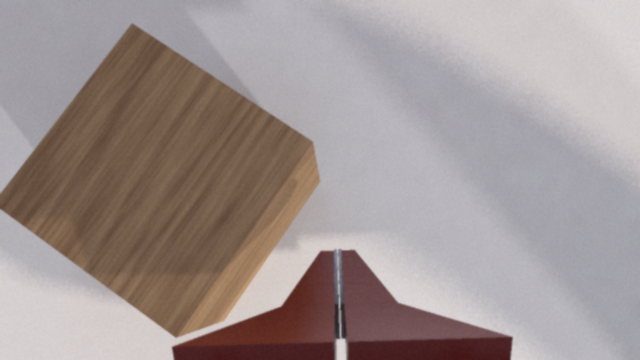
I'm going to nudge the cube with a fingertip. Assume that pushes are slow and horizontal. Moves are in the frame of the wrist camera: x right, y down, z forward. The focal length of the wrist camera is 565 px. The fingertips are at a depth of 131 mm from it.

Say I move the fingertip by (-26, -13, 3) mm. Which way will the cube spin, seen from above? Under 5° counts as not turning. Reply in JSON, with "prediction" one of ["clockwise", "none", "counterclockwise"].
{"prediction": "none"}
